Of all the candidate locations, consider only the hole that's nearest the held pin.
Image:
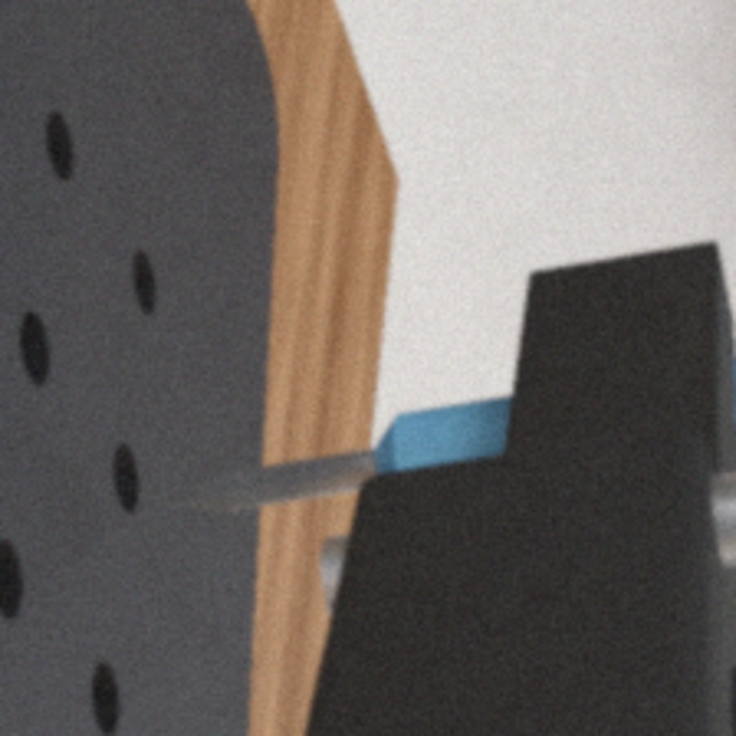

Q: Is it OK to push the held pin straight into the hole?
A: No. Shift the held pin 2.1 mm toward the top of the picture. Then push it straight in.
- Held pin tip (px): (168, 501)
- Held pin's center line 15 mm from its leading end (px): (368, 469)
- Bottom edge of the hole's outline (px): (130, 513)
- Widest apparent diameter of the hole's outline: 71 px
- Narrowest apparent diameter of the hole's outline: 24 px
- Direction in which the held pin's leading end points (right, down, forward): [-0.98, 0.17, 0.08]
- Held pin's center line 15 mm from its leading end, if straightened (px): (367, 471)
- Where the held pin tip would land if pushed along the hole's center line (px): (126, 507)
